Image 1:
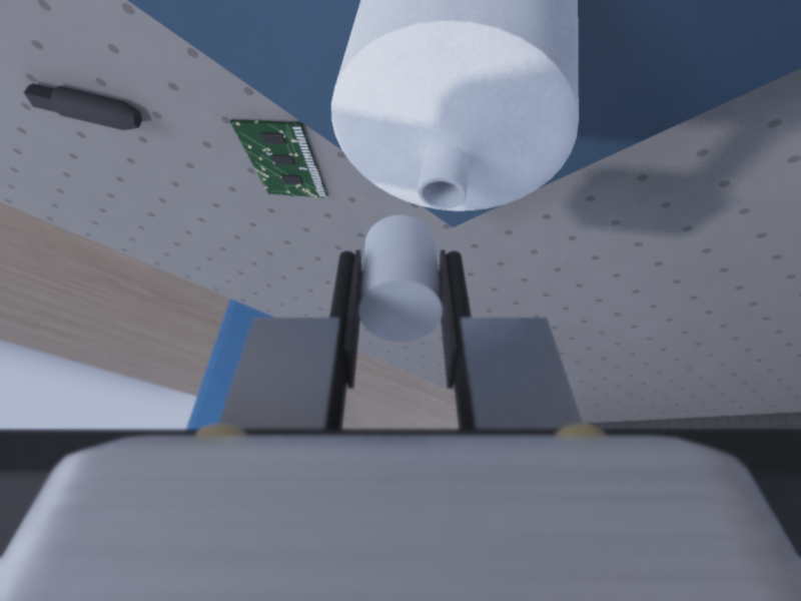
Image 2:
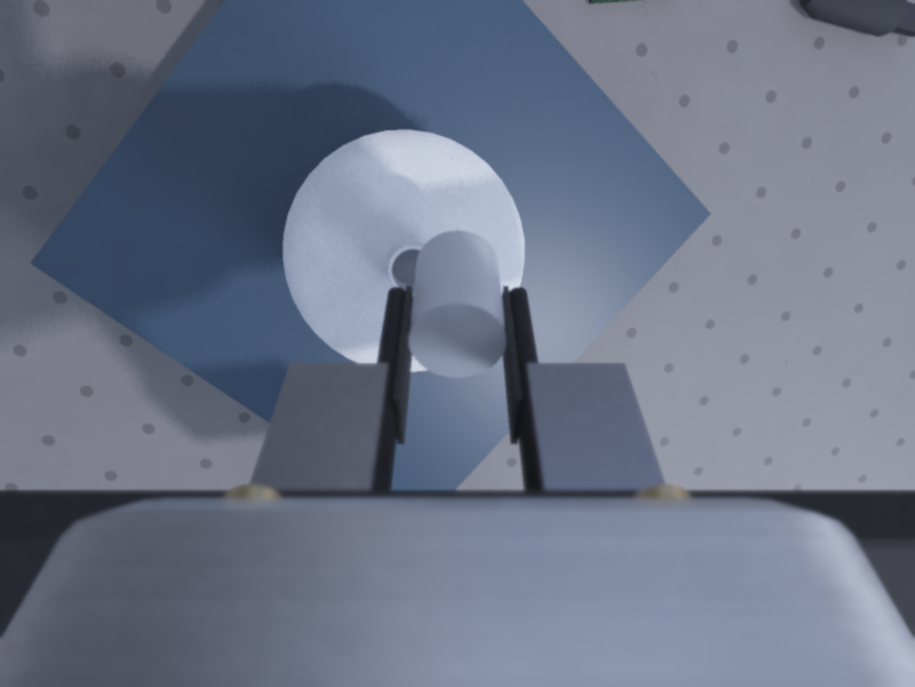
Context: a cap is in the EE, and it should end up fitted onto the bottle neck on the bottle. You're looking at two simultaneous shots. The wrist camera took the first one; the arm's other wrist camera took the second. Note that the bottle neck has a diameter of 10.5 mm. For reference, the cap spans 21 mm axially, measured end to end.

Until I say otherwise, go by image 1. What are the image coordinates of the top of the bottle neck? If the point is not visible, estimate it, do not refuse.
(441, 194)

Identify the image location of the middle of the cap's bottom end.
(400, 244)

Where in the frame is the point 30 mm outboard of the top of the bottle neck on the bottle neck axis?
(423, 322)

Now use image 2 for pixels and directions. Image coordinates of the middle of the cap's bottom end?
(457, 265)

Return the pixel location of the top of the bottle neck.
(413, 270)

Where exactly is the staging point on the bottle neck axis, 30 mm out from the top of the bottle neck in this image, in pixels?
(428, 304)

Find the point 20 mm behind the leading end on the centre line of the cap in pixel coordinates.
(457, 337)

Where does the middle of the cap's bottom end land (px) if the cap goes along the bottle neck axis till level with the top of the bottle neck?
(448, 256)

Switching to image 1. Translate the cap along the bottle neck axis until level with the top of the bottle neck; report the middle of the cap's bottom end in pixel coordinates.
(408, 198)

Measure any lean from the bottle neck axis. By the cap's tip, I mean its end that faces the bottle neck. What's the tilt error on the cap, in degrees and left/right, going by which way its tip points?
7° left

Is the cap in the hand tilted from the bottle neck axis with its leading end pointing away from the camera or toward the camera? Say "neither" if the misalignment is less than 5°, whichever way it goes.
away

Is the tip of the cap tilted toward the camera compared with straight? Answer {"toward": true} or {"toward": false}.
{"toward": false}

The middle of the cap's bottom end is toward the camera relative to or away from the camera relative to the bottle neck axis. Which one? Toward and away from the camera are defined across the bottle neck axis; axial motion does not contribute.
away

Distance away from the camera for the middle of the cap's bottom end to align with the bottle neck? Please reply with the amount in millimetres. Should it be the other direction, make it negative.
-3
